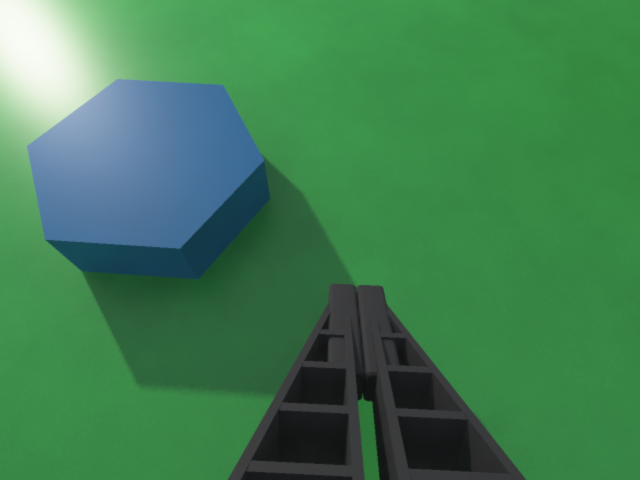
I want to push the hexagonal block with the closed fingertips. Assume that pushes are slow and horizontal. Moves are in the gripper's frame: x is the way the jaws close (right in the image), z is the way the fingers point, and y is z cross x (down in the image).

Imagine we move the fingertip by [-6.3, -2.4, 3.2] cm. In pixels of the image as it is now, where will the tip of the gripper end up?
[177, 181]

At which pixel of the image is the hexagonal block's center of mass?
[155, 173]

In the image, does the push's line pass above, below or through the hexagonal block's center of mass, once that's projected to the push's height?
Through it

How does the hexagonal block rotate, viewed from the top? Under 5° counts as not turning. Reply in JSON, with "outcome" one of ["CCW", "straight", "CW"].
{"outcome": "straight"}

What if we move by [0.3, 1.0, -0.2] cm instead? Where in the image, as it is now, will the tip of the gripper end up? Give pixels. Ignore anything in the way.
[361, 326]

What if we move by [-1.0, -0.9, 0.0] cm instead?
[323, 269]

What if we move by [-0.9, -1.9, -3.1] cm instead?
[329, 294]

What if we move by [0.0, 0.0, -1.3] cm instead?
[357, 320]

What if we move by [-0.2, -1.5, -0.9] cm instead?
[353, 265]
